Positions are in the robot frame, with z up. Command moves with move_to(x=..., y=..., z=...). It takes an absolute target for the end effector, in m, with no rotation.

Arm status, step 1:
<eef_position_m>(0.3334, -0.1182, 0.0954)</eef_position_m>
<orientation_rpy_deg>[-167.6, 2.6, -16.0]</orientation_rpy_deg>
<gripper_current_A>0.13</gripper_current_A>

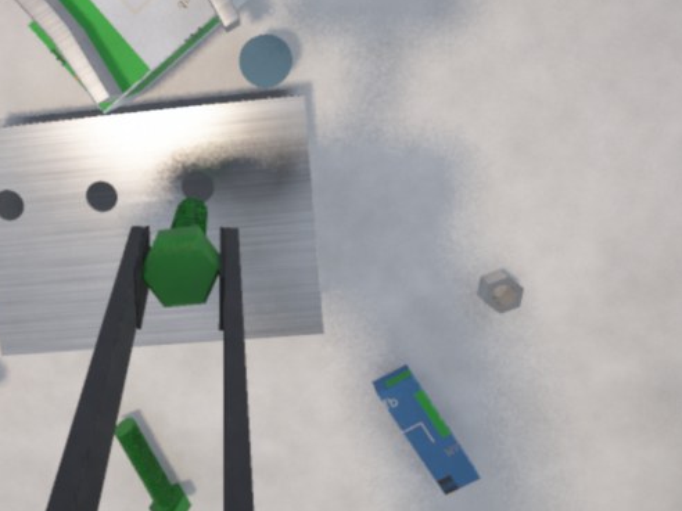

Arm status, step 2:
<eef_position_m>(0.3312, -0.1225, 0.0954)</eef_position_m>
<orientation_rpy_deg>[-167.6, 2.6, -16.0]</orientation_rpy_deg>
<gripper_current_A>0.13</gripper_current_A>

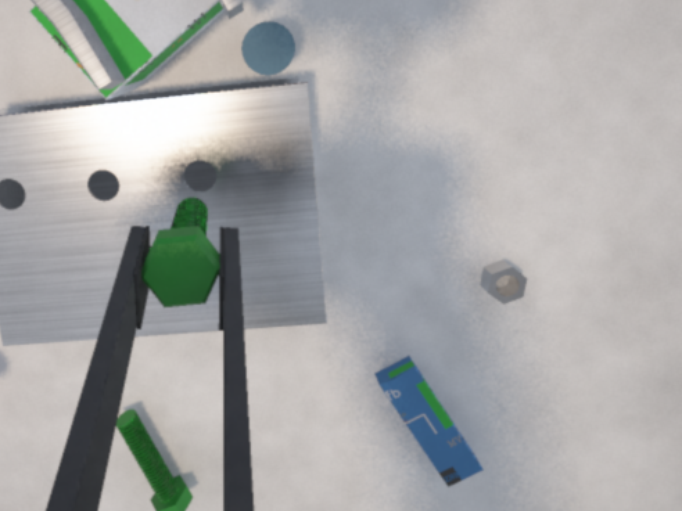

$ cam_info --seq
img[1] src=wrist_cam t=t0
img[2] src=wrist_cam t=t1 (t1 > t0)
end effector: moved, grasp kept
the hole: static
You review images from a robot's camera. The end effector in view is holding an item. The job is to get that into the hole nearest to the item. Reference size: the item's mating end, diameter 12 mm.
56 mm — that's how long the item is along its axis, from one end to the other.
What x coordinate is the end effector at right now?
0.3312
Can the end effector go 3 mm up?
move_to(x=0.3312, y=-0.1225, z=0.0984)
